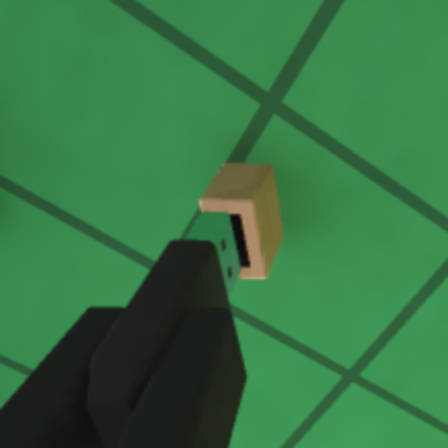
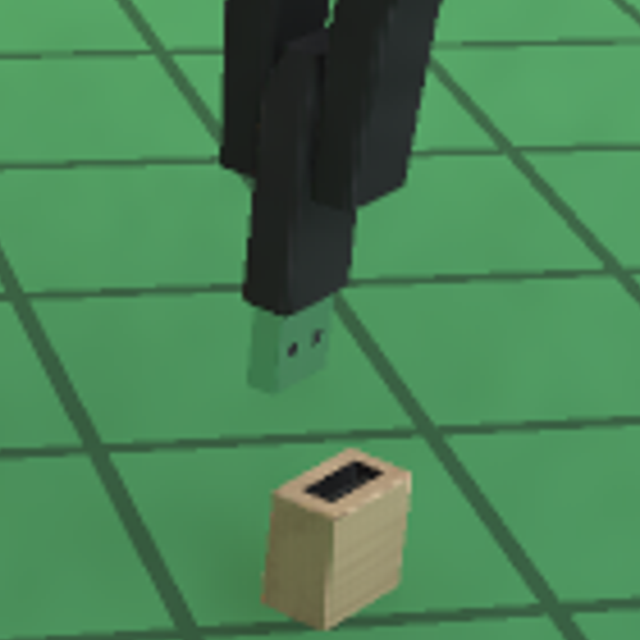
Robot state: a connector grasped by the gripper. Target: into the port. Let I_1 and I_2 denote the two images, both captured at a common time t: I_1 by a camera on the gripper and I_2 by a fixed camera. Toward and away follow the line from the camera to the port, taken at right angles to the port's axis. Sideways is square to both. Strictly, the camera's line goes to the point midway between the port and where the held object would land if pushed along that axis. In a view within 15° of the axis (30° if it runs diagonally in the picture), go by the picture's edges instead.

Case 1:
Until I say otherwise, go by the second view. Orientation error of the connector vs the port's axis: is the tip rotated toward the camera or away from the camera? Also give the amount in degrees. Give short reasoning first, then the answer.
If it were straight, the connector would be seen about 64° from end-on
It's seen about 64° from end-on
Its tail end leans 64 - 64 = 0°
Answer: 0°

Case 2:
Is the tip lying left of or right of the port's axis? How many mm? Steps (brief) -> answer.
Tip at (286, 376), port at (343, 481)
Gap along the axis ≈ 17.4 mm
Pushed straight in, it lands at (273, 494)
Its miss has a component of 68.1 px left
Scale that way ≈ 7.57 px/mm
Offset = 68.1 / 7.57 = 9.0 mm
Answer: 9.0 mm left

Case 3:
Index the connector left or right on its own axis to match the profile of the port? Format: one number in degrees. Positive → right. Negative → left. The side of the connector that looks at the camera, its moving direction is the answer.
-1

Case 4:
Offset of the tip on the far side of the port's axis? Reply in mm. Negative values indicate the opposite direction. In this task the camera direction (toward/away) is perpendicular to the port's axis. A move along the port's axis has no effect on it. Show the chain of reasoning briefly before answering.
The second view: tip at (286, 376), port at (343, 481)
The first view: tip at (222, 241), port at (233, 241)
Let g be the gap along the axis, d the offset away from the second view's camera, and s the offset to the right in the second view
s ≈ -9.0 mm
In the second view it looks 12.5 mm out along the axis: 0.88 g + 0.47 d + 0.01 s = 12.5
In the first view it looks -1.6 mm across the axis (right is positive): 0.91 d - 0.42 s = -1.6
Solving: g = 17.5 mm, d = -5.9 mm
Answer: -5.9
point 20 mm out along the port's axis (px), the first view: (204, 296)
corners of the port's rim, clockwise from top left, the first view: (215, 213), (240, 213), (251, 268), (227, 267)
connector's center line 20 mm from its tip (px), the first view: (186, 307)
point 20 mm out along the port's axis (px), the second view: (359, 347)
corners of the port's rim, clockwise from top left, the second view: (301, 490), (355, 459), (385, 472), (331, 503)
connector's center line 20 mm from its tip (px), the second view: (301, 236)
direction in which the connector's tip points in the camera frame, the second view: [-0.07, 0.90, 0.42]
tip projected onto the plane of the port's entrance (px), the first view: (247, 197)
